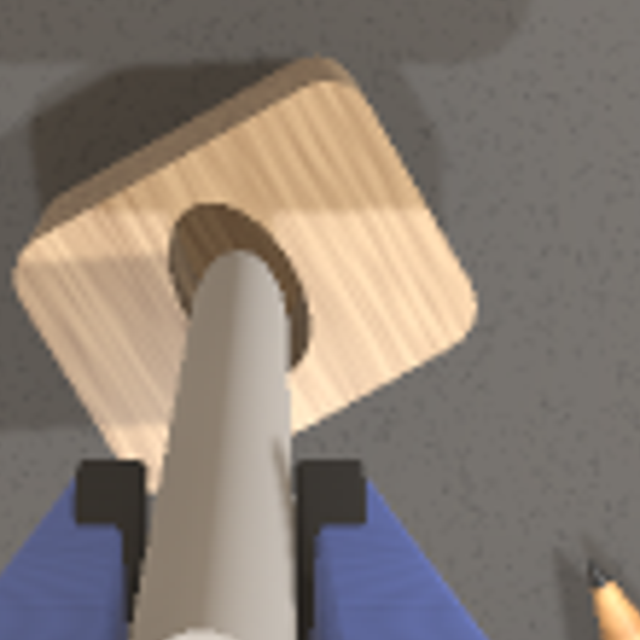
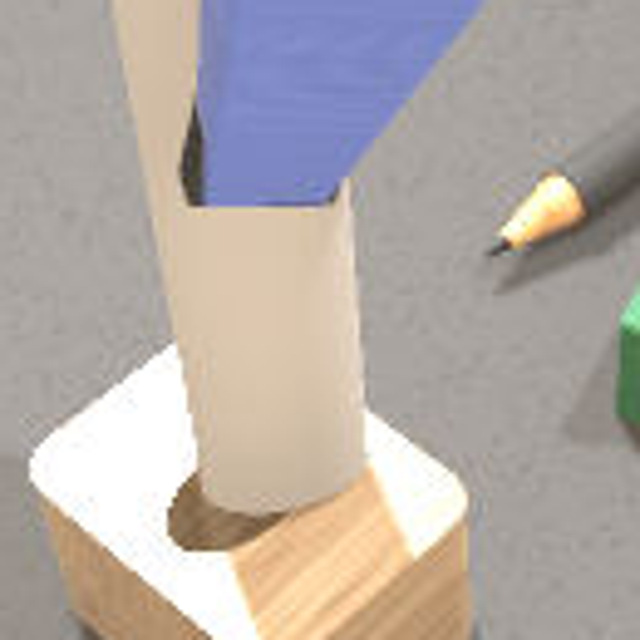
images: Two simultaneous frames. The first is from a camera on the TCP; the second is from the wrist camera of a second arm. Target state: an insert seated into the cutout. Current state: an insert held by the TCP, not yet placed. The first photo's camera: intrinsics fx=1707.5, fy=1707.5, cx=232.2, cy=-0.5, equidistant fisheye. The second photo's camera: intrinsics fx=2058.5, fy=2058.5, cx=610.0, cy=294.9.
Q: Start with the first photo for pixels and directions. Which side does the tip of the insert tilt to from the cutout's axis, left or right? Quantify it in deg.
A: 1° right

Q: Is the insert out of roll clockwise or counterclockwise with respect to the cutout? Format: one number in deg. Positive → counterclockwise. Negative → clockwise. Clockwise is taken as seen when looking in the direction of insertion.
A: -30

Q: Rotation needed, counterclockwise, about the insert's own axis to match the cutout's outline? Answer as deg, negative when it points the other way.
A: 30

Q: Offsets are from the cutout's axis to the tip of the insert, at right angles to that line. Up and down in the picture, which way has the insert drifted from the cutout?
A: Down

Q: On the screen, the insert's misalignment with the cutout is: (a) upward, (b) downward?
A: (b) downward
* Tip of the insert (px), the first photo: (238, 336)
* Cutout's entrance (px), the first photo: (239, 291)
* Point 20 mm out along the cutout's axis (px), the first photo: (240, 331)
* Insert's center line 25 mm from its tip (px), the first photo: (233, 396)
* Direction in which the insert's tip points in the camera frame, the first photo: [0.02, -0.08, 1.00]
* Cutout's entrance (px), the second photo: (246, 487)
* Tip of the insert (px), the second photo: (286, 470)
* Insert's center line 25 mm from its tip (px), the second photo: (271, 357)
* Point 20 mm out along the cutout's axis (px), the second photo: (229, 397)
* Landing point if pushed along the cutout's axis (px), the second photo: (287, 477)
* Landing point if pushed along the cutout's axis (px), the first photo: (238, 333)

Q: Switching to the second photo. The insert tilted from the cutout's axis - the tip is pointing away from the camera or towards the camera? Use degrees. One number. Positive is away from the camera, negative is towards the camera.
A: 1
